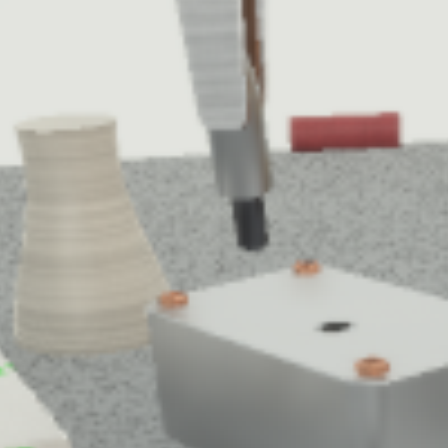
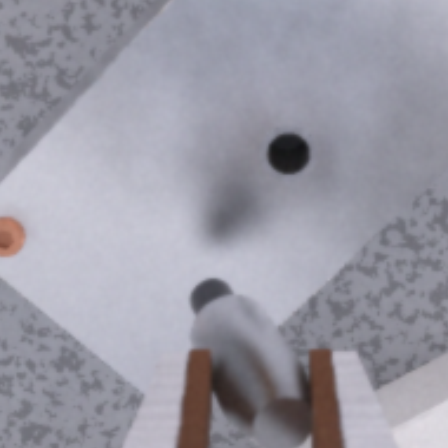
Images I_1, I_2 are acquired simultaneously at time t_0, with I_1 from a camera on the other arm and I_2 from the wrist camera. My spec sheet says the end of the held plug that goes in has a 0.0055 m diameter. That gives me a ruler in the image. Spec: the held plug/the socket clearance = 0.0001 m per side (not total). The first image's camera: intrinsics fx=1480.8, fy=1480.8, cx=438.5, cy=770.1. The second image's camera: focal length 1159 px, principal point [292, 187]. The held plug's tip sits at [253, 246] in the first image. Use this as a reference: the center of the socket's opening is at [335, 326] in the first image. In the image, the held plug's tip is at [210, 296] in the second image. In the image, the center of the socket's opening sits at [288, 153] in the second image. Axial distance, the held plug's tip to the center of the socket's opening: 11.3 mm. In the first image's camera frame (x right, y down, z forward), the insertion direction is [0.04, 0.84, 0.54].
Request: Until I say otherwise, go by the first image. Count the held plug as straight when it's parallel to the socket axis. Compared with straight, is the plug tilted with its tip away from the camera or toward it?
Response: It's tilted with its tip away from the camera.
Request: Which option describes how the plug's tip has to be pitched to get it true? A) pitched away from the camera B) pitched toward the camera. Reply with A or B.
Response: B
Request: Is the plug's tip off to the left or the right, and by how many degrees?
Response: The right, 2°
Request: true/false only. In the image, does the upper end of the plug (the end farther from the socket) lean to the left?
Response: true
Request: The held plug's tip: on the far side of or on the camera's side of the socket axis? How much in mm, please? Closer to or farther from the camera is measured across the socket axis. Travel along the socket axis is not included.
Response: Far side, 12.8 mm
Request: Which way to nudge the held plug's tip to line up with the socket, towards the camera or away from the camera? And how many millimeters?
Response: Towards, 12.8 mm
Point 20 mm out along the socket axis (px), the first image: [326, 205]
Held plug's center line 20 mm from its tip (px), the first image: [237, 133]
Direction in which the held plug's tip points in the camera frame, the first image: [0.04, 0.68, 0.74]
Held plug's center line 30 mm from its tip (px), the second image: [275, 411]
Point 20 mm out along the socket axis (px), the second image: [292, 206]
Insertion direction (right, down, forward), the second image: [-0.03, -0.33, 0.94]
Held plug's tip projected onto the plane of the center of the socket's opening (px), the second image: [213, 260]
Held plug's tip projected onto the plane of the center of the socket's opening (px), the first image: [260, 311]
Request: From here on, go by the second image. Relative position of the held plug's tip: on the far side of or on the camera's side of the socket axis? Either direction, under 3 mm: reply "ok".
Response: Far side
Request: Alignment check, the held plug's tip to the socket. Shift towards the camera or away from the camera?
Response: Towards
